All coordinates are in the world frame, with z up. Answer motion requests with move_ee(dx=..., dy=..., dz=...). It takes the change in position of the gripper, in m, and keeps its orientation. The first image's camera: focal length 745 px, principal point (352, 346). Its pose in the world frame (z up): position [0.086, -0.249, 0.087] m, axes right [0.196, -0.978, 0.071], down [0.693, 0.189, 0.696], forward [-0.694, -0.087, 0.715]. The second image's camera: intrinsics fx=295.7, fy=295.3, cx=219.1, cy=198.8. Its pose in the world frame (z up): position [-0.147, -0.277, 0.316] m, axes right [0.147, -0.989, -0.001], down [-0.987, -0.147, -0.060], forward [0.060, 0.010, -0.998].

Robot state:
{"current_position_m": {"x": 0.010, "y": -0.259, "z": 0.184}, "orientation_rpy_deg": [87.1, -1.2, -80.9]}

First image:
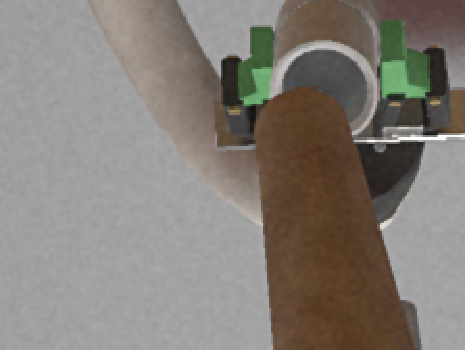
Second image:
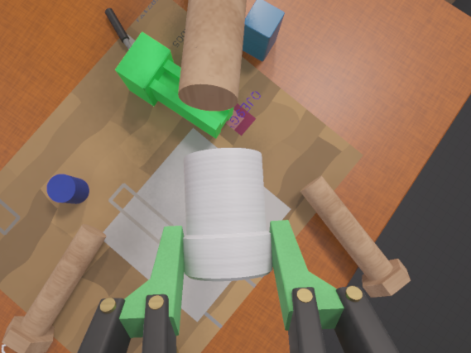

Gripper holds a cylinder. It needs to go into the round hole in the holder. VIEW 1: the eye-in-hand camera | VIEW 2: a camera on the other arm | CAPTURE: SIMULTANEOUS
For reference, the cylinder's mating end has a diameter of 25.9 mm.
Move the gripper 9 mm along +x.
move_ee(dx=0.009, dy=0.000, dz=0.000)
